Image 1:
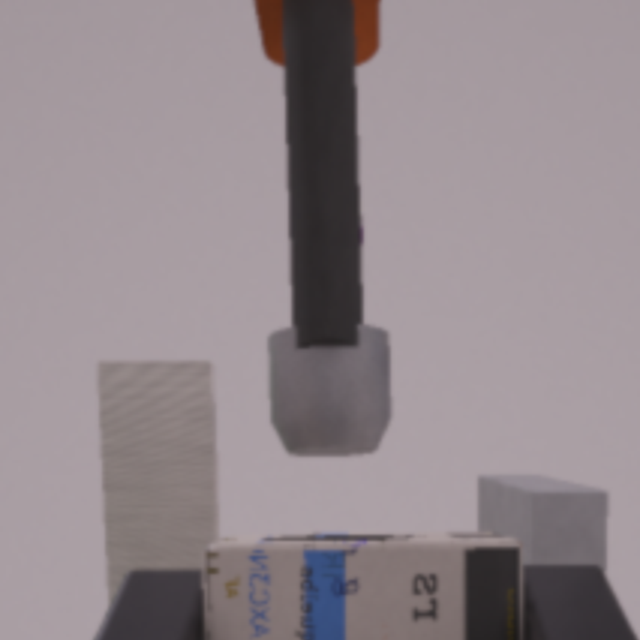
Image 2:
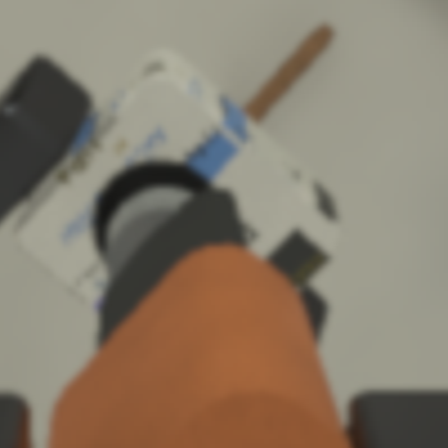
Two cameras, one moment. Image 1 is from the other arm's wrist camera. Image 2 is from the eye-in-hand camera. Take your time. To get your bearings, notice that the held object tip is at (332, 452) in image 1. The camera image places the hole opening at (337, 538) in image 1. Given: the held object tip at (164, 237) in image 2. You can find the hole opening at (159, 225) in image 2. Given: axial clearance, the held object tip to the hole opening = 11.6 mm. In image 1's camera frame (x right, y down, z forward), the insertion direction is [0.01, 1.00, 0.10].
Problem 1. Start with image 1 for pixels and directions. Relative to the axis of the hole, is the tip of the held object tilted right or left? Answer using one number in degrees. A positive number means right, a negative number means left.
1

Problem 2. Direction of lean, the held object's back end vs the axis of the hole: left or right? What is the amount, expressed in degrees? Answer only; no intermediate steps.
left, 1°

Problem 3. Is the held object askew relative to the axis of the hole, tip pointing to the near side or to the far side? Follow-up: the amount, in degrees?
near side, 4°

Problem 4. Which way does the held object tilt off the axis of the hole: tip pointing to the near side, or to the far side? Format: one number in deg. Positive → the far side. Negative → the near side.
-4

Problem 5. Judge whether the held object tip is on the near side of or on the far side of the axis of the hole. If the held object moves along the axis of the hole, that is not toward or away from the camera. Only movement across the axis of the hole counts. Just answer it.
far side
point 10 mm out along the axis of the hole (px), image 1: (336, 463)
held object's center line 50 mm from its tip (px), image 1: (320, 79)
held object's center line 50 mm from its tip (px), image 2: (174, 350)
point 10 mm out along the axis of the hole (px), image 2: (158, 247)
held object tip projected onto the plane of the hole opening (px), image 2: (165, 212)
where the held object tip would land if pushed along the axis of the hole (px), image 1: (333, 537)

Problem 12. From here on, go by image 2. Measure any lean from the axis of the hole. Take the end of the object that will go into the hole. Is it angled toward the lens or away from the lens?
Away from the lens

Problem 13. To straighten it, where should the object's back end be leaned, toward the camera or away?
It should be leaned away from the camera.
